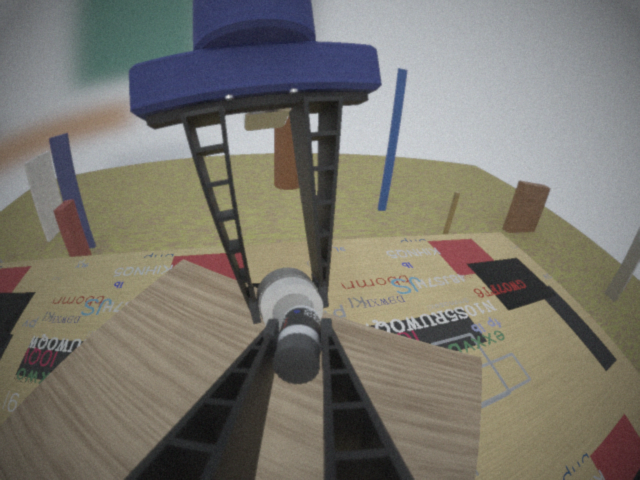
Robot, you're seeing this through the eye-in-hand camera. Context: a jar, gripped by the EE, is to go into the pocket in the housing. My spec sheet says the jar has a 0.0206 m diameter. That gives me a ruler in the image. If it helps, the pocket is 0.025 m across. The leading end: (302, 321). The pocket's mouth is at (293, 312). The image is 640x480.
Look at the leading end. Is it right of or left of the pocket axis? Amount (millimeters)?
2.4 mm right
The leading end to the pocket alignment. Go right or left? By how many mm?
2.4 mm left
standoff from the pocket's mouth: 10.7 mm
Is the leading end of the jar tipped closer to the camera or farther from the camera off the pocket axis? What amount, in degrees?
11 deg farther
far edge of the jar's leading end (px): (307, 333)
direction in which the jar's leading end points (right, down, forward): [0.00, -0.21, 0.98]
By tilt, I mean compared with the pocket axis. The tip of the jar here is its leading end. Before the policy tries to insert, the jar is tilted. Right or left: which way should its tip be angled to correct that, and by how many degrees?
Left, 14 degrees
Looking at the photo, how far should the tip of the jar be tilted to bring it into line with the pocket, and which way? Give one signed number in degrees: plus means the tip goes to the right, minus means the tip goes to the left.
-14°
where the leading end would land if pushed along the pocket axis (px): (297, 311)
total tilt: 18 deg
